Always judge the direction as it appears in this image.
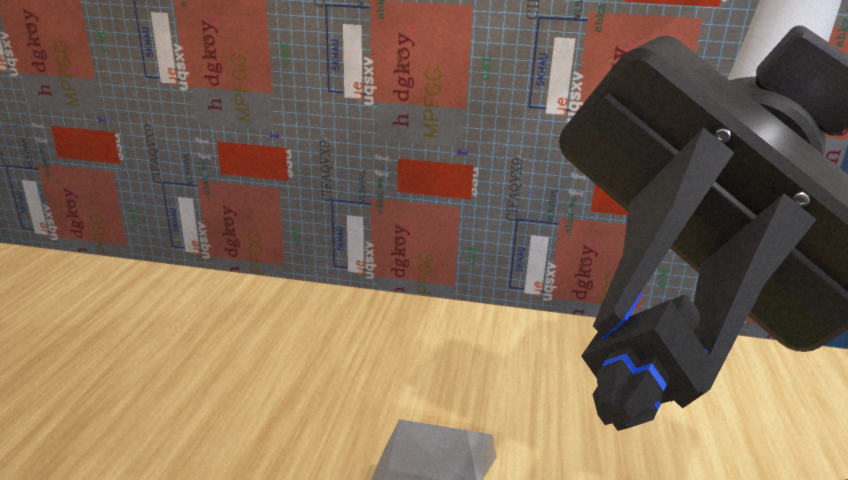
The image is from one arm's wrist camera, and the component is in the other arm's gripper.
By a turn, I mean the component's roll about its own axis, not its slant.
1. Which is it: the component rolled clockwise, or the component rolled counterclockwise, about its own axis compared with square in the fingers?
clockwise

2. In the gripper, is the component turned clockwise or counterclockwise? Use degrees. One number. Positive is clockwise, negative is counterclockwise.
+16
